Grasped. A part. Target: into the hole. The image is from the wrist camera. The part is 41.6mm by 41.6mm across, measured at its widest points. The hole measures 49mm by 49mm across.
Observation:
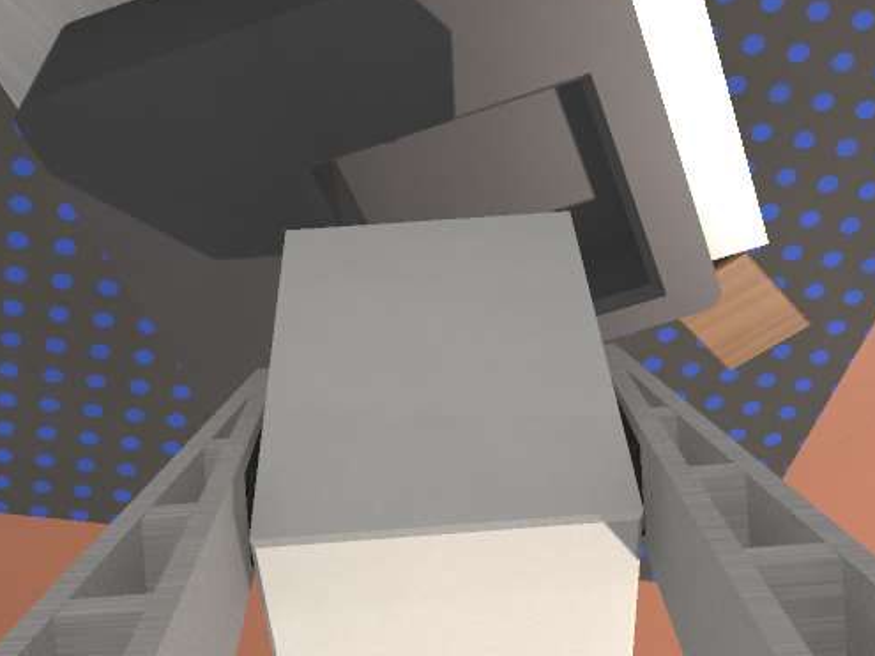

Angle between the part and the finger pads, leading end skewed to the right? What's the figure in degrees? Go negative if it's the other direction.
0

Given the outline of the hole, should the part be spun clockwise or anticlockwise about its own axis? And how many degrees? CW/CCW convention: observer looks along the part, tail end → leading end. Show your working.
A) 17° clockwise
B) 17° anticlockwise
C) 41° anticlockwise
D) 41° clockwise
Across its leading end, its midline runs from (305, 331) to (563, 313)
Matched to the hole, that would run from (314, 358) to (558, 284)
So it's rolled about 17° clockwise
Final answer: B

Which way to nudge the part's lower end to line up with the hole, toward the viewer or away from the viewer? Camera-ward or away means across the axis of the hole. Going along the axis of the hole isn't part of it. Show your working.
Leading end at (434, 322), hole at (488, 235)
Gap along the axis ≈ 24.4 mm
Pushed straight in, it lands at (428, 220)
Its miss has a component of 21.2 px toward the viewer
Scale that way ≈ 4.37 px/mm
Offset = 21.2 / 4.37 = 4.9 mm
Final answer: away

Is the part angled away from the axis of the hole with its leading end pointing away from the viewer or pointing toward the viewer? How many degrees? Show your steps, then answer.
Leading end at (434, 322)
50 mm back along its center line: (454, 642)
If it were straight, that would be at (454, 642)
The difference has a component of 0.0 px toward the viewer
At about 5.12 px/mm, that's 0.0 / 5.12 = 0.0 mm
Its tail end leans asin(0.0 / 50) = 0° that way
Final answer: 0°
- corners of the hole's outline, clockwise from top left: (308, 174), (582, 85), (653, 291), (408, 364)
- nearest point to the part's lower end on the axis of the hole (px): (502, 337)
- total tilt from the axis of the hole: 0°
